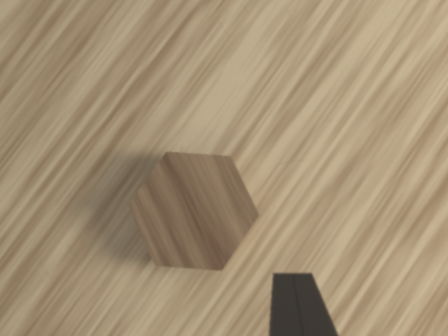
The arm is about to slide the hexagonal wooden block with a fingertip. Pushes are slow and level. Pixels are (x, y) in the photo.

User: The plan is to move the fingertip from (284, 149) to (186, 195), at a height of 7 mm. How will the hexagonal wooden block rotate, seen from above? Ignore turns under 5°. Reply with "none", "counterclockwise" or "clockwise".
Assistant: counterclockwise

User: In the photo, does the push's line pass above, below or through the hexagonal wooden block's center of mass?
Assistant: Above it

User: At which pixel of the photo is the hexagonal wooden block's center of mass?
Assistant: (195, 210)

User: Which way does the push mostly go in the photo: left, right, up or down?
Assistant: left
